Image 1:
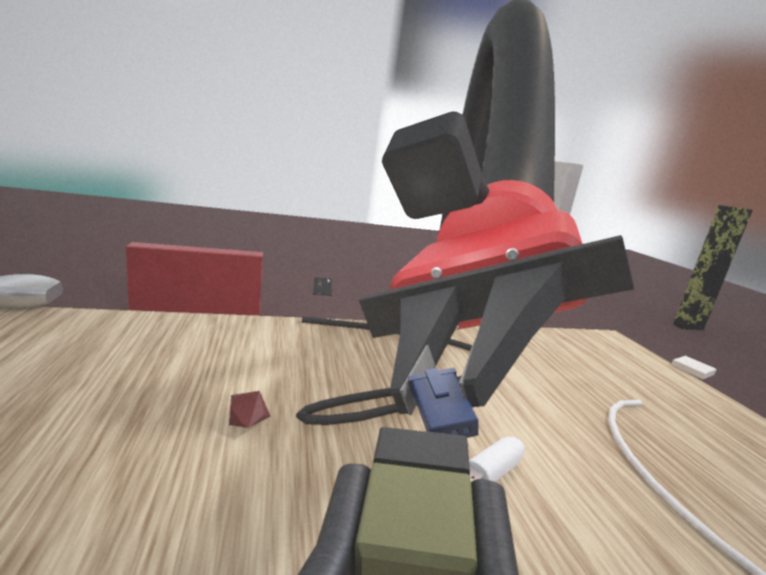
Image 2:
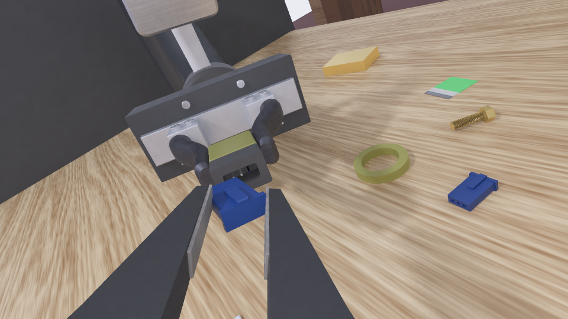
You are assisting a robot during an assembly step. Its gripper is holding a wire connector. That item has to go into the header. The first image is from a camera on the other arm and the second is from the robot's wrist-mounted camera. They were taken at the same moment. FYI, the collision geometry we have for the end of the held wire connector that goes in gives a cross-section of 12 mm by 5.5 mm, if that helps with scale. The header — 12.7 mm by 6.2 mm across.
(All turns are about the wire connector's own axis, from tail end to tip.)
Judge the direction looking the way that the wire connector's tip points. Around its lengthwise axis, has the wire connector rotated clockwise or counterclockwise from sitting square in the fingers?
Counterclockwise

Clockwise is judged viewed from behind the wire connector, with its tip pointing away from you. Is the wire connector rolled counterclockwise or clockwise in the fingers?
Counterclockwise
